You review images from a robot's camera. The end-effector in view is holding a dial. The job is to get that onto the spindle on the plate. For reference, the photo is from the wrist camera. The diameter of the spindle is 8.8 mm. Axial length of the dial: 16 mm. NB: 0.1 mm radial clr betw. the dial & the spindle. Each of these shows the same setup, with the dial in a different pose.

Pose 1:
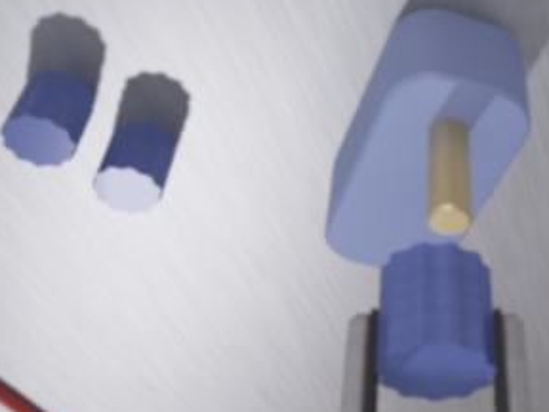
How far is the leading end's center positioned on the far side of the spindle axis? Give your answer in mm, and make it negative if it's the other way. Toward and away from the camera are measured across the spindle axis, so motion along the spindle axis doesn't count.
-21.1

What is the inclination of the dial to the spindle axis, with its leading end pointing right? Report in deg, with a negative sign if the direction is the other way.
-0.3

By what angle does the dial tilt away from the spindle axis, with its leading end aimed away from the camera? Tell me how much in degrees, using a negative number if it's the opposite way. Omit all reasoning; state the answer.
-3.7

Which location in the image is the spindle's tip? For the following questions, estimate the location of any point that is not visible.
(449, 222)

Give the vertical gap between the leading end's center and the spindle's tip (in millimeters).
28.4 mm

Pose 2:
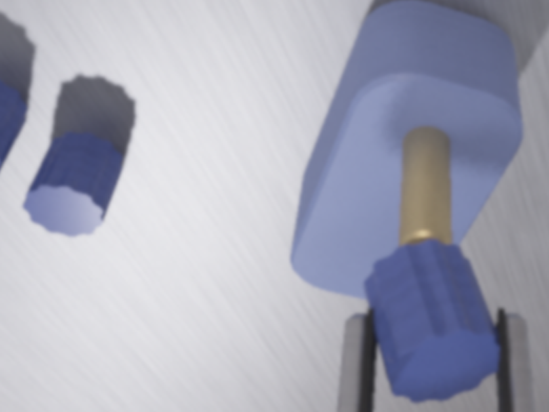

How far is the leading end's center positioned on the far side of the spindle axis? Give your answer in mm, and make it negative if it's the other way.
-3.7

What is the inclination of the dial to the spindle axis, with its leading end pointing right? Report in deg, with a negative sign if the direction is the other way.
-15.3

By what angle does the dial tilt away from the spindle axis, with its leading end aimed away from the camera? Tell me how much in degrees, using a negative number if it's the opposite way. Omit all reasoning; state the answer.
1.1

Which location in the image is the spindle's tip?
(425, 251)

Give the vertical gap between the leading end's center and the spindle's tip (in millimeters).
7.9 mm

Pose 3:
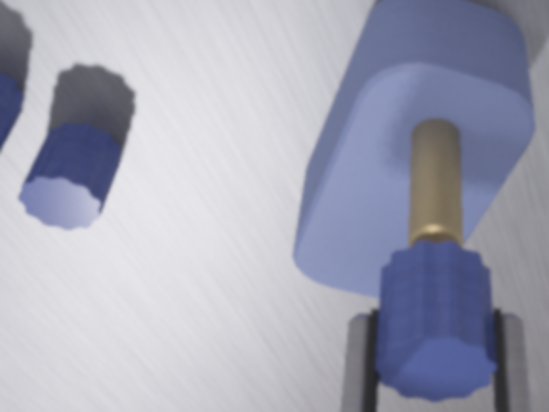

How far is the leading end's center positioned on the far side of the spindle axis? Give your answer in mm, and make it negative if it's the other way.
0.0

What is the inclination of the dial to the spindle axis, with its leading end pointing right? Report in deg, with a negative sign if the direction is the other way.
0.0

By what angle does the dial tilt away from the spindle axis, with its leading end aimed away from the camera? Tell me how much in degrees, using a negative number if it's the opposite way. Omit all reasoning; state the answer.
0.0

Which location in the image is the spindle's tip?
(435, 247)

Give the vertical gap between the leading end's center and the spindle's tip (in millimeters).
5.5 mm
